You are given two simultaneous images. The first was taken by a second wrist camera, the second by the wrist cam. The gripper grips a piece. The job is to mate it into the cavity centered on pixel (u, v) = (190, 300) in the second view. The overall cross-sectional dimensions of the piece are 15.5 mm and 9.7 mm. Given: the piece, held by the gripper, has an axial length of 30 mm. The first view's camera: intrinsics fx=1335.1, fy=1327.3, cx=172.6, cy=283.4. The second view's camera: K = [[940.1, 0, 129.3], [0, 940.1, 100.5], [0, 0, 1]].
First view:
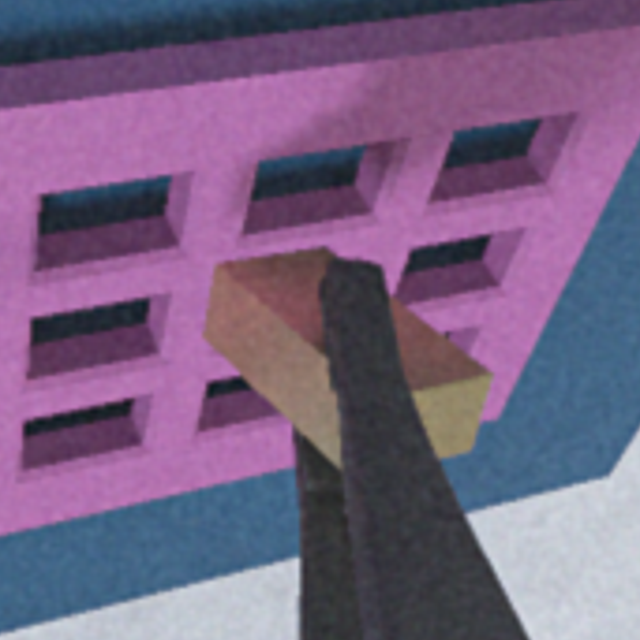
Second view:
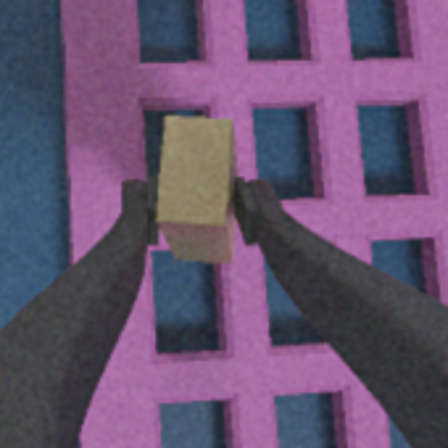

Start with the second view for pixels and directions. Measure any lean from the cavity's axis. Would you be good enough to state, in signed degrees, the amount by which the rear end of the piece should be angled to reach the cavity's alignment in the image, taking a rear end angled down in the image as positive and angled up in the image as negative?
+8.5°
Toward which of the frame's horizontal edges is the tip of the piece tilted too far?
Toward the bottom edge
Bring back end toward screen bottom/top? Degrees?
Toward screen bottom, 8.5°
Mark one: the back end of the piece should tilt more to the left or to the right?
right
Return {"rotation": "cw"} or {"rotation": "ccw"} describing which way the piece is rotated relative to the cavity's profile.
{"rotation": "cw"}
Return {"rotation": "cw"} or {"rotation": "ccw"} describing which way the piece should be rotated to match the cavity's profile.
{"rotation": "ccw"}
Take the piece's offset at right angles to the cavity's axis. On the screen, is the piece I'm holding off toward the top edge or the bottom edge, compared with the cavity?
top
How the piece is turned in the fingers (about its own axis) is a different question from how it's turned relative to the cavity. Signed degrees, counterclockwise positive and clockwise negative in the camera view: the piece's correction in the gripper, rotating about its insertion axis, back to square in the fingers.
5.7°
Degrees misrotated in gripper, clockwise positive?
+5.7°
